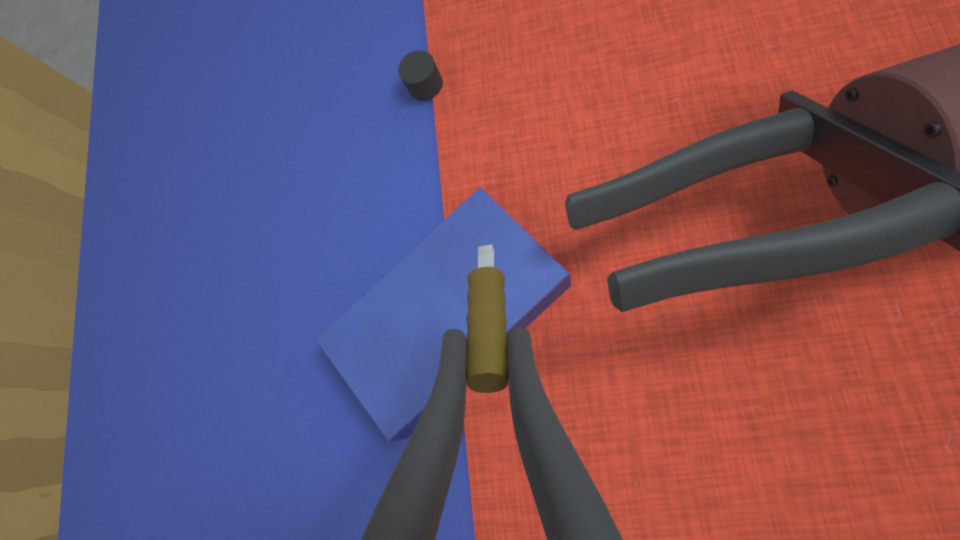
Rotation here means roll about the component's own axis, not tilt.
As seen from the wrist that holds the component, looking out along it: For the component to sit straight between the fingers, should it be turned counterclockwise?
no

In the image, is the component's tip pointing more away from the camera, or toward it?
away

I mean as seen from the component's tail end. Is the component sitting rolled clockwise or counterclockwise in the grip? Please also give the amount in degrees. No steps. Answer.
13° counterclockwise

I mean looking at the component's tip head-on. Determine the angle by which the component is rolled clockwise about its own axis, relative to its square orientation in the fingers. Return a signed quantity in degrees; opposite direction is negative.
+13
